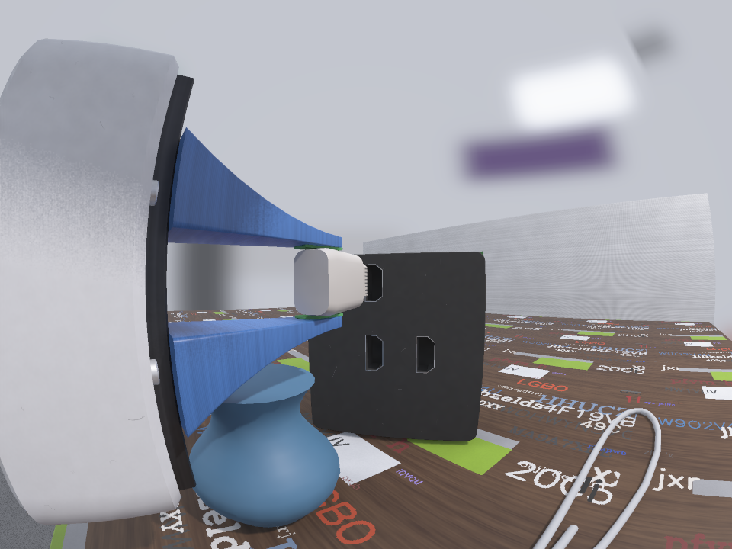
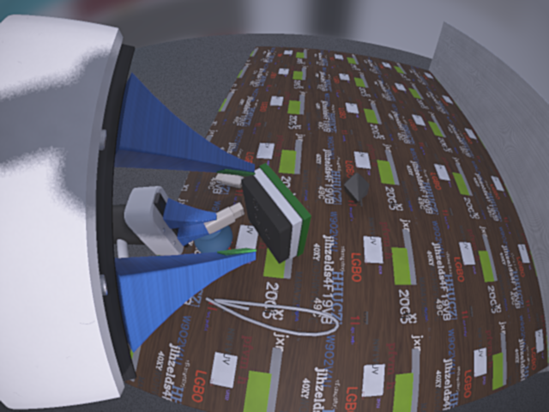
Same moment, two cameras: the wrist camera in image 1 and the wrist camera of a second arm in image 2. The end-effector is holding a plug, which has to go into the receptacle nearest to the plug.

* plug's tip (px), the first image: [358, 281]
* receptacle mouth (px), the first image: [373, 283]
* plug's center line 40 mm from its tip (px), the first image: [323, 282]
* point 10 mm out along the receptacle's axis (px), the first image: [368, 283]
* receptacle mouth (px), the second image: [255, 204]
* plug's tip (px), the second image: [242, 208]
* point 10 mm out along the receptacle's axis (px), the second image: [248, 208]
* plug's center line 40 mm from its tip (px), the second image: [213, 224]
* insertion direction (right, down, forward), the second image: [0.85, -0.45, 0.29]
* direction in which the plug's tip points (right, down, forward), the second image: [0.85, -0.45, 0.29]
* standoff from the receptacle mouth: 17.1 mm
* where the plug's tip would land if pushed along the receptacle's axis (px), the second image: [254, 202]
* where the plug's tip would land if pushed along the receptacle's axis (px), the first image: [367, 281]
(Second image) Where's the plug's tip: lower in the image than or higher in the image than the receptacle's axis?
higher
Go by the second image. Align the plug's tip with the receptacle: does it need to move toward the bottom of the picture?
yes
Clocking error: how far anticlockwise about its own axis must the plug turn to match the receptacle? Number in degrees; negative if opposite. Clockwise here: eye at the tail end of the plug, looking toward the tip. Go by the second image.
0
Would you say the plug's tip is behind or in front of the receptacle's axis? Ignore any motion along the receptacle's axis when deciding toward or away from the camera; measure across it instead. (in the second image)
behind
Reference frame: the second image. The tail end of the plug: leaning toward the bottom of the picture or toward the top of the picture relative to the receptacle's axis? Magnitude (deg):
0°
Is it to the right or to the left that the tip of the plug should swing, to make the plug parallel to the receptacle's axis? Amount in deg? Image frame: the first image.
0°
